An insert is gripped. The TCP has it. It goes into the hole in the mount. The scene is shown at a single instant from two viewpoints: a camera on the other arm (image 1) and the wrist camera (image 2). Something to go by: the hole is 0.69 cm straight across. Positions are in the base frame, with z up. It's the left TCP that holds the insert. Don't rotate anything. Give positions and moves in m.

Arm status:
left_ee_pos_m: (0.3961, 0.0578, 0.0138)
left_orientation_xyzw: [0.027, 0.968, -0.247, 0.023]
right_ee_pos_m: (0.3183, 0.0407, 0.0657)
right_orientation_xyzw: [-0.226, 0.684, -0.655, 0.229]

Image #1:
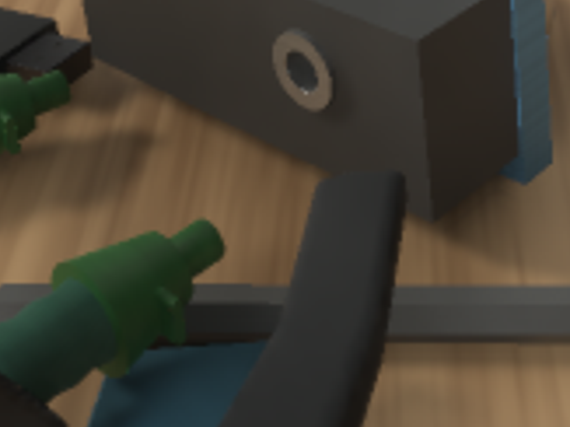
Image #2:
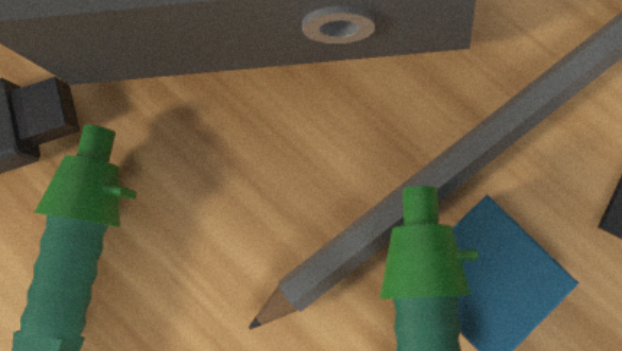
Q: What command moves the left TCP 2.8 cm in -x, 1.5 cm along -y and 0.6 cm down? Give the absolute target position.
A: (0.3681, 0.0428, 0.0078)
